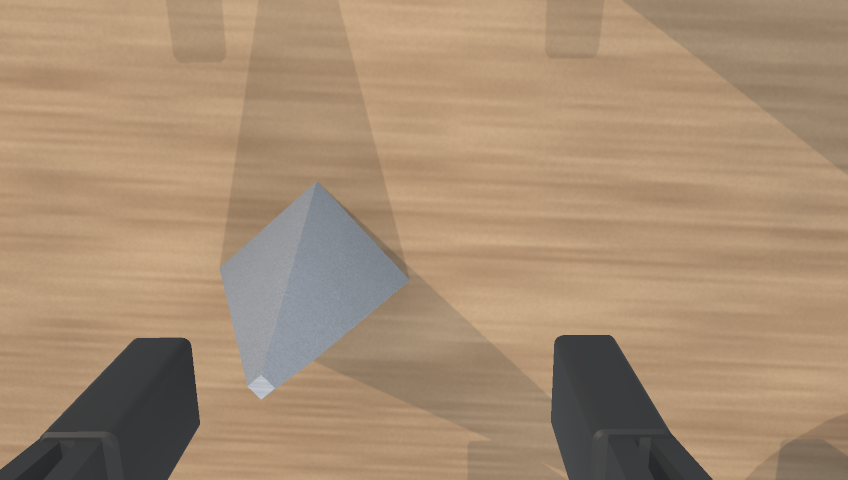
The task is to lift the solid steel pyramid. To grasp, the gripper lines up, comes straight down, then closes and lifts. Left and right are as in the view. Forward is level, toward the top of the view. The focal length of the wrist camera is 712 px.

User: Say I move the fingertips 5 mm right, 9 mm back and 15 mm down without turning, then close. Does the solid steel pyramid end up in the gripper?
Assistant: No

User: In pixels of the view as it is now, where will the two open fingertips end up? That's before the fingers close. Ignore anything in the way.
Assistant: [254, 385] and [565, 384]

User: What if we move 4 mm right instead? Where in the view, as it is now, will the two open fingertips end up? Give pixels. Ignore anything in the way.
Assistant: [219, 381] and [575, 379]
